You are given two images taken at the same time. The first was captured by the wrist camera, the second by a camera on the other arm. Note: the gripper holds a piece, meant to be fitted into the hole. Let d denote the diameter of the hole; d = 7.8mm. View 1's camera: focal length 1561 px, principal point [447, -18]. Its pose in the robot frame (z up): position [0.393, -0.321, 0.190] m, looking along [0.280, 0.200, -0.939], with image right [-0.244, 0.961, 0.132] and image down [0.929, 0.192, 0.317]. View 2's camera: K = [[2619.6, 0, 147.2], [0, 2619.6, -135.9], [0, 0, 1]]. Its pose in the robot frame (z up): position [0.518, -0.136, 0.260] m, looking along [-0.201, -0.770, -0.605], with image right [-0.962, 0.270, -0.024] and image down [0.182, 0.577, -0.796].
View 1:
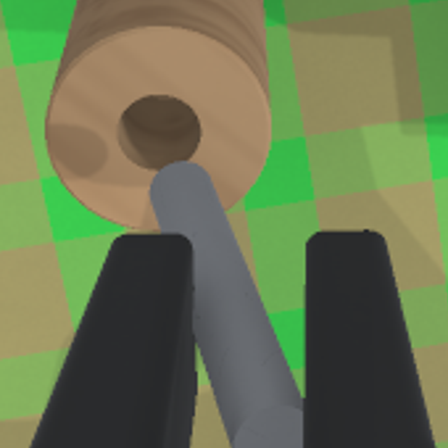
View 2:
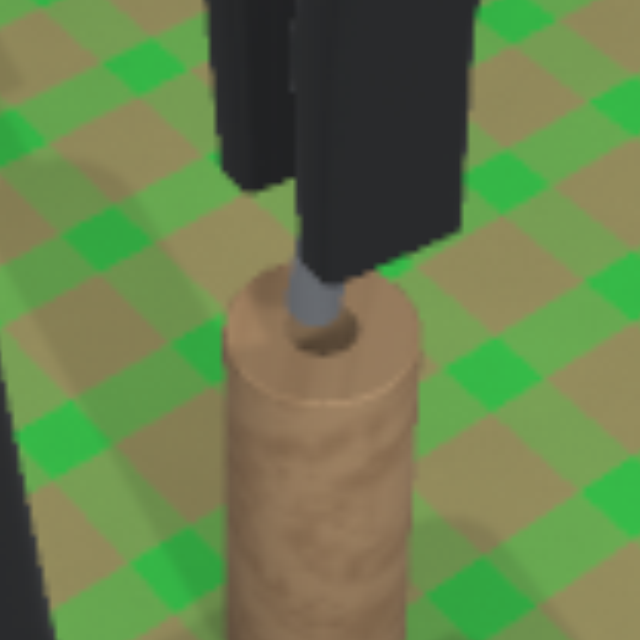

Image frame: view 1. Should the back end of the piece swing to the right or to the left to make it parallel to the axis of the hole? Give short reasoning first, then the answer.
Tip at [181, 190]
30 mm back along its center line: [246, 366]
If it were straight, that would be at [169, 374]
The difference has a component of 76.9 px to the right
At about 13.93 px/mm, that's 76.9 / 13.93 = 5.5 mm
Its back end leans asin(5.5 / 30) = 11° that way, so its tip points to the left
Answer: Left
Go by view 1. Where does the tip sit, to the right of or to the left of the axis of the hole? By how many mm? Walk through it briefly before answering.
Tip at [181, 190], hole at [159, 132]
Gap along the axis ≈ 7.1 mm
Pushed straight in, it lands at [183, 156]
Its miss has a component of 25.8 px to the right
Scale that way ≈ 10.79 px/mm
Offset = 25.8 / 10.79 = 2.4 mm
Answer: Right, 2.4 mm
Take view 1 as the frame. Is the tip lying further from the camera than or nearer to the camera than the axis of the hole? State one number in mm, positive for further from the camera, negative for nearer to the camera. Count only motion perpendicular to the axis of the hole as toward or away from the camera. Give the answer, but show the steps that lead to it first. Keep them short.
View 1: tip at [181, 190], hole at [159, 132]
View 2: tip at [313, 303], hole at [322, 328]
Let g be the gap along the axis, d the offset away from view 1's camera, and s the offset to the right in view 1
s ≈ 2.4 mm
In view 1 it looks 4.9 mm out along the axis: 0.41 g + 0.91 d - 0.02 s = 4.9
In view 2 it looks 2.5 mm out along the axis: 0.68 g - 0.33 d - 0.66 s = 2.5
Solving: g = 7.1 mm, d = 2.2 mm
Answer: 2.2
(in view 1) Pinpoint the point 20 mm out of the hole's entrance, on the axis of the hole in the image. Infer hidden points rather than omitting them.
[149, 232]
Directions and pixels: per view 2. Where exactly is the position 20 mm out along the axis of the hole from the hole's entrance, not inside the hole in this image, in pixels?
[325, 191]
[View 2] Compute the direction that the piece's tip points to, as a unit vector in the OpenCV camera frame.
[-0.06, 0.69, 0.73]
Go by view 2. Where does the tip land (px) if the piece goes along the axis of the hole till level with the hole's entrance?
[312, 350]
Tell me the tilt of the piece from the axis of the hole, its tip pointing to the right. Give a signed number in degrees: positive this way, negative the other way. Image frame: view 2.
-6
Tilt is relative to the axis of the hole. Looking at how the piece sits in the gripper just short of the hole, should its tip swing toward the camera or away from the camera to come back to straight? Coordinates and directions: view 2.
Its tip should swing 9° toward the camera.
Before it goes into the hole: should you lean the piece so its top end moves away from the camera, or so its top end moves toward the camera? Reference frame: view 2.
away
